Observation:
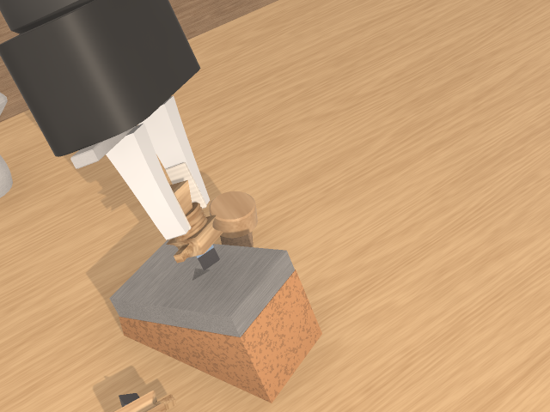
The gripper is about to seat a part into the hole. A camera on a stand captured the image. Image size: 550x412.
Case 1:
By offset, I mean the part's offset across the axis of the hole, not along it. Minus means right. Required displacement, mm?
7 mm

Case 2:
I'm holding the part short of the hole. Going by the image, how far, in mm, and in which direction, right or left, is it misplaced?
7 mm, right

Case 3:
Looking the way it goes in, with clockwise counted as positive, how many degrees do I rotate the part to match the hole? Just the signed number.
+13

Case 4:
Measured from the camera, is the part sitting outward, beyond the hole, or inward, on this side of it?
Inward

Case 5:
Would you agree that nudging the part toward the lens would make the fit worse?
Yes

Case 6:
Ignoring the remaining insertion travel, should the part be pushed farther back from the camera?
Yes.

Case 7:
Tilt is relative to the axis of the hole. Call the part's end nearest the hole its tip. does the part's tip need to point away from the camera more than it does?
yes

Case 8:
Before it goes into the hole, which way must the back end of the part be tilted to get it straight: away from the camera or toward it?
The back end must be tilted 11° toward the camera.

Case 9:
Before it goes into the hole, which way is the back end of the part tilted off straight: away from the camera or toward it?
The back end is tilted 11° away from the camera.
